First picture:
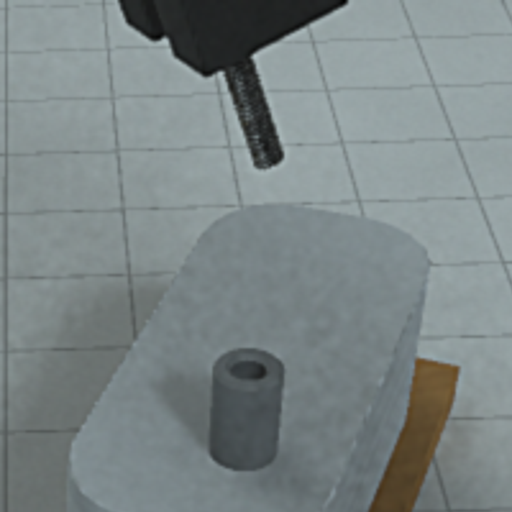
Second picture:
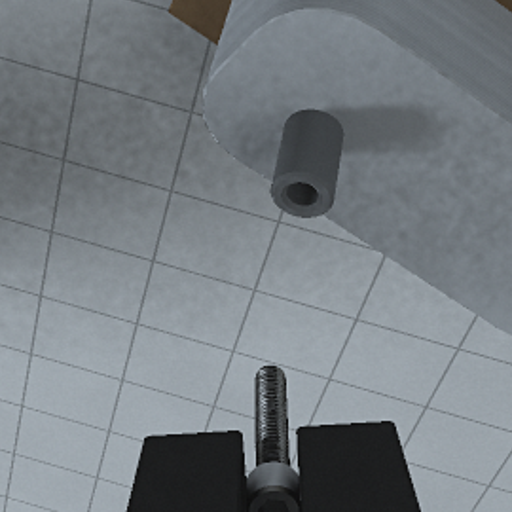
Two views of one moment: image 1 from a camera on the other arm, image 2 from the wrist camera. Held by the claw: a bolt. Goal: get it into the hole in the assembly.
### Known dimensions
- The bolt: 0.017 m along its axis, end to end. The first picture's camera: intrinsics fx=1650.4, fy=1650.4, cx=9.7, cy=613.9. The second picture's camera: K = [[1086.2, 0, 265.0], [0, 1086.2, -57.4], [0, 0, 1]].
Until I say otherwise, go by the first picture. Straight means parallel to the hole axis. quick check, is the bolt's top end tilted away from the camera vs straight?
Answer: yes
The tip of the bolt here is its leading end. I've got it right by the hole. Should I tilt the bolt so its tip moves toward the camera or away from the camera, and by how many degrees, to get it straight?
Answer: Tip away from the camera, 2°
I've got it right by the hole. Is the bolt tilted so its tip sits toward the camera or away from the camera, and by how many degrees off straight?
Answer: Tip toward the camera, 2°
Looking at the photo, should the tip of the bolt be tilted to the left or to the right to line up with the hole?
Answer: To the left.
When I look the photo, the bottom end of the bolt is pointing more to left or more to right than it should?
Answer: right
